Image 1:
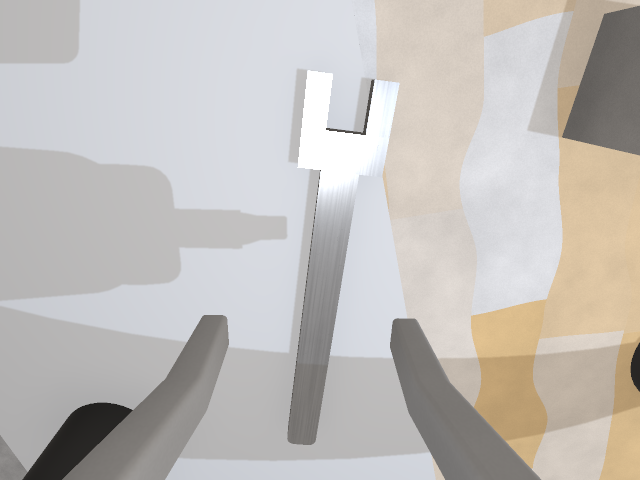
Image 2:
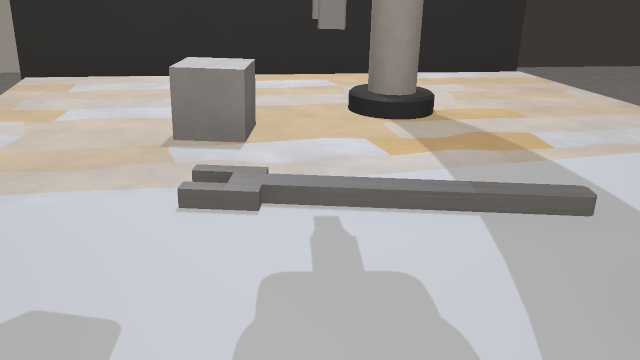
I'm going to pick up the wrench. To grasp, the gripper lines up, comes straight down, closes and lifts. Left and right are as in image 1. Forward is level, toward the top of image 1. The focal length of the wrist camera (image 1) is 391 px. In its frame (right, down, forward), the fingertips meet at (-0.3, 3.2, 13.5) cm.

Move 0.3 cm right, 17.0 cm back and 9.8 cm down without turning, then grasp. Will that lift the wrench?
No

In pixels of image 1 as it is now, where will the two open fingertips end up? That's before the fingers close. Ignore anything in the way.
(280, 445) and (356, 446)

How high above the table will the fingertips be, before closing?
0.9 cm
